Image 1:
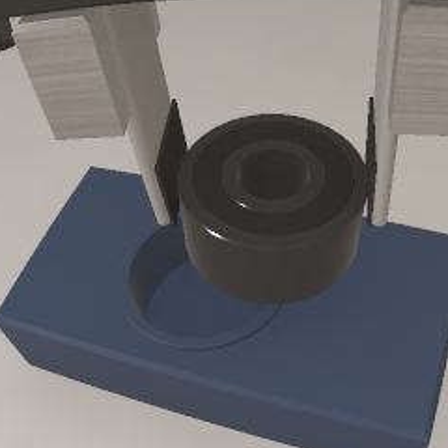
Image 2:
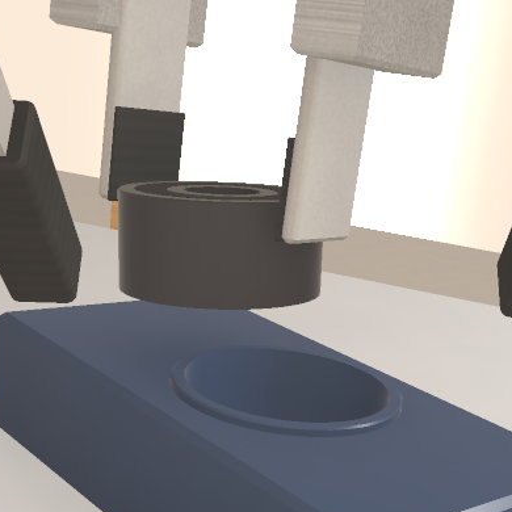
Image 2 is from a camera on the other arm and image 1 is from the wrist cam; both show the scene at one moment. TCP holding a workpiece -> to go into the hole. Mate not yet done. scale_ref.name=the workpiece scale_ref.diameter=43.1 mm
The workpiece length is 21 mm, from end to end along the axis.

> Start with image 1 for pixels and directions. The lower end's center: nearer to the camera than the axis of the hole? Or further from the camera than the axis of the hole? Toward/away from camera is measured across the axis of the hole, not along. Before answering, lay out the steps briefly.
Image 1: lower end at x=271, y=232, hole at x=204, y=269
Image 2: lower end at x=220, y=288, hole at x=287, y=382
Let g be the gap along the axis, d the offset away from image 1's camera, and s the offset to the right in image 1
s ≈ 19.3 mm
In image 1 it looks 4.0 mm out along the axis: 0.62 g + 0.78 d - 0.07 s = 4.0
In image 2 it looks 18.2 mm out along the axis: 0.94 g - 0.32 d + 0.1 s = 18.2
Solving: g = 15.5 mm, d = -5.4 mm
=> nearer
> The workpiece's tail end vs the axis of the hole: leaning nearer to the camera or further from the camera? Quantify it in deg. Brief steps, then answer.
Lower end at x=271, y=232
20 mm back along its center line: x=273, y=175
If it were straight, that would be at x=264, y=175
The difference has a component of 1.7 px nearer to the camera
At about 3.11 px/mm, that's 1.7 / 3.11 = 0.5 mm
Its tail end leans asin(0.5 / 20) = 1° that way, so its lower end points further from the camera
=> 1 deg nearer
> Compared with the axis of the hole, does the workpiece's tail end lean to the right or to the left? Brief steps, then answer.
Lower end at x=271, y=232
20 mm back along its center line: x=273, y=175
If it were straight, that would be at x=264, y=175
The difference has a component of 8.7 px to the right
At about 4.43 px/mm, that's 8.7 / 4.43 = 2.0 mm
Its tail end leans asin(2.0 / 20) = 6° that way, so its lower end points to the left
=> right
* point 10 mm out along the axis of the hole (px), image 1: x=197, y=246
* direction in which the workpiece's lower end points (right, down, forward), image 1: [-0.09, 0.56, 0.83]
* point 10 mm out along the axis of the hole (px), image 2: x=293, y=337
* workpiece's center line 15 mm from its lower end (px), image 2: x=221, y=218
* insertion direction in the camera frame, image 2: [-0.13, 0.93, 0.34]
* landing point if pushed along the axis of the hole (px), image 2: x=213, y=356
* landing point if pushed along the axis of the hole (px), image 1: x=276, y=269
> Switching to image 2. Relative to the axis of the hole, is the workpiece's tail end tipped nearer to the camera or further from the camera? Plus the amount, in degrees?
3 deg further
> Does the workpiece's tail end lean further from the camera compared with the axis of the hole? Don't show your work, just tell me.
yes
